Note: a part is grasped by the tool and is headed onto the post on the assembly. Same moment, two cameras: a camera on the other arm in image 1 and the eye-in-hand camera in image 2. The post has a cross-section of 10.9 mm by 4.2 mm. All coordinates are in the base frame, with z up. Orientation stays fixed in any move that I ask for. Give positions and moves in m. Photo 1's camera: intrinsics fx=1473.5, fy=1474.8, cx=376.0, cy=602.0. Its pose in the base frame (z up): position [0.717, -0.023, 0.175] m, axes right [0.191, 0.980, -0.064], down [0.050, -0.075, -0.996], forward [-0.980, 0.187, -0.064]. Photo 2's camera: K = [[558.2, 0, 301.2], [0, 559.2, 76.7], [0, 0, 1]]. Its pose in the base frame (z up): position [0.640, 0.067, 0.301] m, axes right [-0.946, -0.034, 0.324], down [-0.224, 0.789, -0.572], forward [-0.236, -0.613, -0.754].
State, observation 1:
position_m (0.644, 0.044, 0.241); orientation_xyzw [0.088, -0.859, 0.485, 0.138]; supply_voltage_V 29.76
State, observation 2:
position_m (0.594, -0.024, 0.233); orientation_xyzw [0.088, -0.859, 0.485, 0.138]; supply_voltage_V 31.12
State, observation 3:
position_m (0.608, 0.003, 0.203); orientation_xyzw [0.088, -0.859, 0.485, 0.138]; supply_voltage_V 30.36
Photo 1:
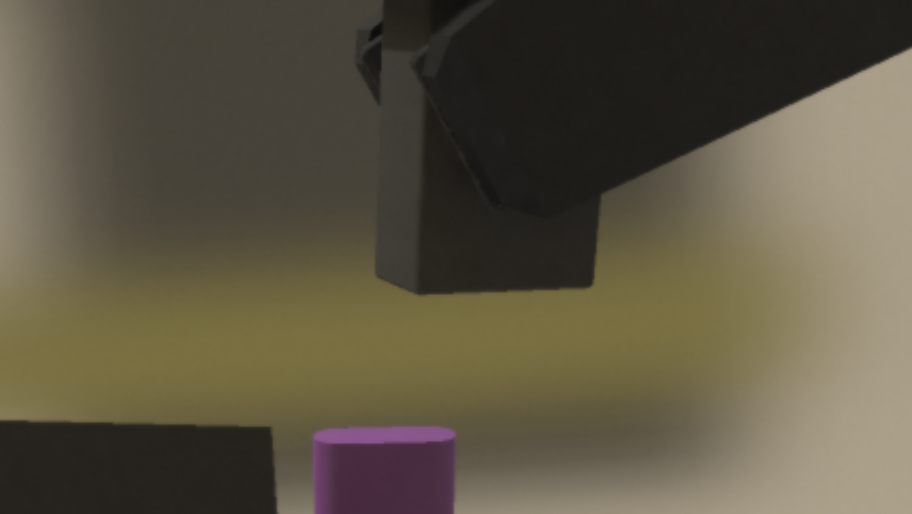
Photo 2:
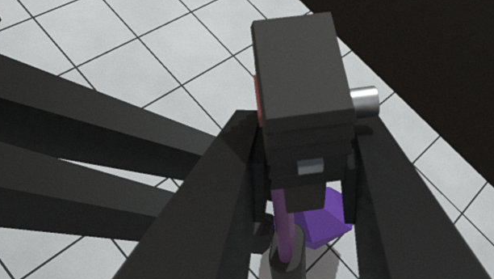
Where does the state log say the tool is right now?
(0.608, 0.003, 0.203)
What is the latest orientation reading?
[0.088, -0.859, 0.485, 0.138]
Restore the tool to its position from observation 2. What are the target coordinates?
(0.594, -0.024, 0.233)
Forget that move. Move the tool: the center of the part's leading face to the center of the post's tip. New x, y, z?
(0.610, -0.006, 0.192)
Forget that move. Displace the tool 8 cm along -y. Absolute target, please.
(0.608, -0.077, 0.203)
